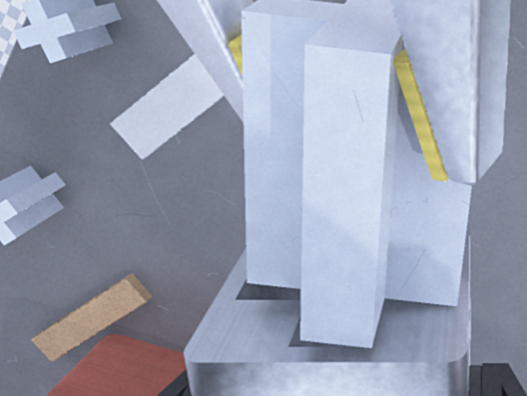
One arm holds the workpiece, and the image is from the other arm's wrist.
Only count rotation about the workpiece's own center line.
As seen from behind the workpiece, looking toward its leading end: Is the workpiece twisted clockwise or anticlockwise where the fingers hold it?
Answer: Anticlockwise

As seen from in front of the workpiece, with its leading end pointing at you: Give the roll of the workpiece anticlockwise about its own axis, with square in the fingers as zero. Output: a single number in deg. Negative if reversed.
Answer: -32

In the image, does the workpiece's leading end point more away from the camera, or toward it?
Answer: Away
